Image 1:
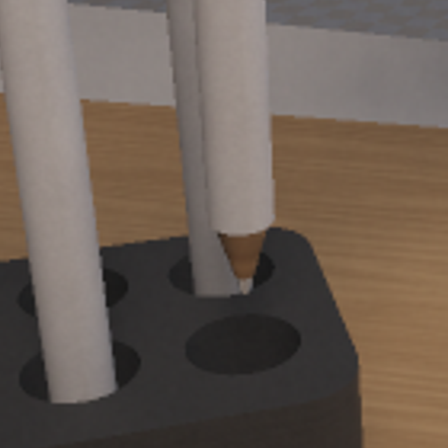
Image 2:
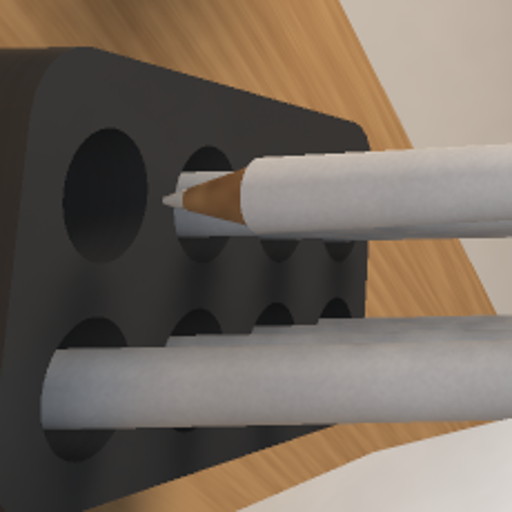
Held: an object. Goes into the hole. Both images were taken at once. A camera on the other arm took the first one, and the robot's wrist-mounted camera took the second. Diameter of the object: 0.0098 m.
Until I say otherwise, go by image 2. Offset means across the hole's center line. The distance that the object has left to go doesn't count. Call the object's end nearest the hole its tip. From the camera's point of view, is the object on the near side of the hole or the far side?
The near side.

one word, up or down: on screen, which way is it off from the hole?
down

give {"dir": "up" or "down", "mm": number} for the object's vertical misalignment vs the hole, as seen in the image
{"dir": "down", "mm": 0.9}

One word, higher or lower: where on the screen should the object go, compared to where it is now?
higher

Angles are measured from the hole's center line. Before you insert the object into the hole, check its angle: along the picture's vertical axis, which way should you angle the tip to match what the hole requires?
Up

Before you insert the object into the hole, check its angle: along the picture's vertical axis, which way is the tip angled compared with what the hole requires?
Down

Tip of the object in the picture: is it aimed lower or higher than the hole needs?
lower
